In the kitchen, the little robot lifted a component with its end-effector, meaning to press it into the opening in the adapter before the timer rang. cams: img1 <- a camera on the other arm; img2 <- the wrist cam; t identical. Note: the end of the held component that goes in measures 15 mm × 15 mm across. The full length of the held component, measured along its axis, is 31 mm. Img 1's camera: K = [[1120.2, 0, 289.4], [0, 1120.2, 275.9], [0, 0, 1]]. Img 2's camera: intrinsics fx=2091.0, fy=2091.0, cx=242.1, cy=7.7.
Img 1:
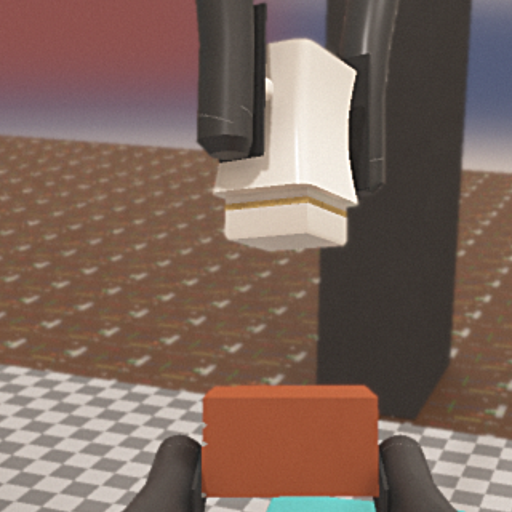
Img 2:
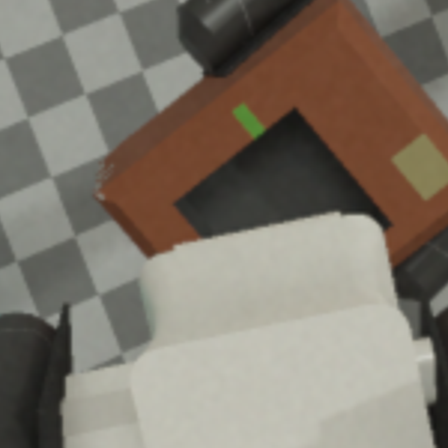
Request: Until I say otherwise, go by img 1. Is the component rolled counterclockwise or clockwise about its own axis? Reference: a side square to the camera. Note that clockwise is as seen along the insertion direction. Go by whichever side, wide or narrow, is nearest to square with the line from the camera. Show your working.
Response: Across its tip, its midline runs from (249, 245) to (325, 239)
Square to the camera, that would run from (244, 242) to (329, 242)
So it's rolled about 27° clockwise
Answer: clockwise
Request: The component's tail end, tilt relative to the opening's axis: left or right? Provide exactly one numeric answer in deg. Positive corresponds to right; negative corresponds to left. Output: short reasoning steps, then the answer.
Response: Tip at (286, 242)
30 mm back along its center line: (286, 68)
If it were straight, that would be at (286, 68)
The difference has a component of 0.0 px left
At about 5.89 px/mm, that's 0.0 / 5.89 = 0.0 mm
Its tail end leans asin(0.0 / 30) = 0° that way
Answer: 0
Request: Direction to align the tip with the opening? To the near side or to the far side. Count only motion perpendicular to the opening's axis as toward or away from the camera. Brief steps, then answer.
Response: Img 1: tip at (286, 242), opening at (285, 389)
Img 2: tip at (273, 304), opening at (283, 214)
Let g be the gap along the axis, d the offset away from img 1's camera, and s the offset to the right in img 1
s ≈ 0.2 mm
In img 1 it looks 24.3 mm out along the axis: 1.0 g - 0.03 d = 24.3
In img 2 it looks -1.9 mm across the axis (right is positive): -0.85 d - 0.52 s = -1.9
Solving: g = 24.4 mm, d = 2.1 mm
Answer: near side
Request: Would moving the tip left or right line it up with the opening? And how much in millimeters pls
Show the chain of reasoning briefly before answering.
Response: Tip at (286, 242), opening at (285, 389)
Gap along the axis ≈ 24.3 mm
Pushed straight in, it lands at (287, 389)
Its miss has a component of 1.4 px right
Scale that way ≈ 6.15 px/mm
Offset = 1.4 / 6.15 = 0.2 mm
Answer: left, 0.2 mm
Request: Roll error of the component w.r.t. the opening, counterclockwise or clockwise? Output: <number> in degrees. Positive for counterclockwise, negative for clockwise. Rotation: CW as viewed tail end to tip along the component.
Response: -27
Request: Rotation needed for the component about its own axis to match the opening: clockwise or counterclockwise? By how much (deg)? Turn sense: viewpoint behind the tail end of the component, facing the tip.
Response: counterclockwise, 27 degrees
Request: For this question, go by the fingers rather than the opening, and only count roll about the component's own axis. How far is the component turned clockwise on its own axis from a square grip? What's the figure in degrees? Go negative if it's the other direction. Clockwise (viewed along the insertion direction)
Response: -10
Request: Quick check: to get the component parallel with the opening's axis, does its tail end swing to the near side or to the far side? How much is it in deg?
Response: 0 degrees
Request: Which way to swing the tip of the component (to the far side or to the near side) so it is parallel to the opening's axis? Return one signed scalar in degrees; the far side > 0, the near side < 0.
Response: 0
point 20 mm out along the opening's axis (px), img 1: (285, 266)
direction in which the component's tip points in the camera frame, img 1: [0.00, 0.99, -0.13]
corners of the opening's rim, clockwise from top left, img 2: (172, 203), (295, 106), (393, 224), (271, 320)
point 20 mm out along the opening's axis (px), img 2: (291, 276)
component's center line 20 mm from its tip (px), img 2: (282, 385)
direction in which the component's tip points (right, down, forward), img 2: [-0.02, -0.19, 0.98]
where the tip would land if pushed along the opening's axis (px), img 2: (265, 225)
